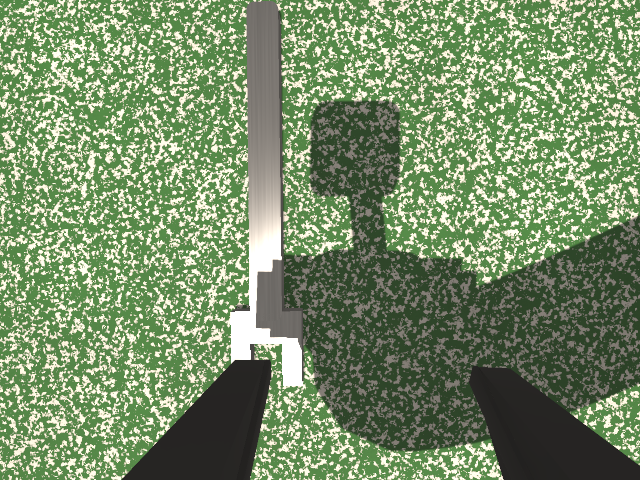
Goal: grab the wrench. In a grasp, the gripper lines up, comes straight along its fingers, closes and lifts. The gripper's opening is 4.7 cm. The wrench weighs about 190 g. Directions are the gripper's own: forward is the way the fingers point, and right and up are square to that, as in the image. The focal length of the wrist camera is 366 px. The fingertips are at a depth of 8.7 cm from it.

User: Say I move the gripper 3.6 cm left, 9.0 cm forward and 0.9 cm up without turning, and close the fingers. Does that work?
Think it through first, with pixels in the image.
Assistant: Open fingertips: (223, 206) and (326, 208)
Their height above the table: 0.5 cm
Way in: clear.
The fingers overlap it by 0.5 cm from their tips.
Width at the pads: 1.3 cm
Once gripped, the pads press on it head-on.
Weight: about 190 g
Center of mass: (266, 211)
The pads can hold that.
Answer: Yes

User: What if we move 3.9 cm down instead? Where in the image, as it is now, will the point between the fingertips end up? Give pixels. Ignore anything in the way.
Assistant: (361, 476)

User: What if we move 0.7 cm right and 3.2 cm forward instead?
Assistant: (383, 297)

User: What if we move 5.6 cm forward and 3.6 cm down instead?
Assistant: (352, 338)

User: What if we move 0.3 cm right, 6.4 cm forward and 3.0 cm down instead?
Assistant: (359, 315)

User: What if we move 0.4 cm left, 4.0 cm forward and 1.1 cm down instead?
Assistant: (346, 311)

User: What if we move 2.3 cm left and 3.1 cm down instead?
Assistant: (279, 453)

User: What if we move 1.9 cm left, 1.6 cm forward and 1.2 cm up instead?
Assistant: (294, 287)
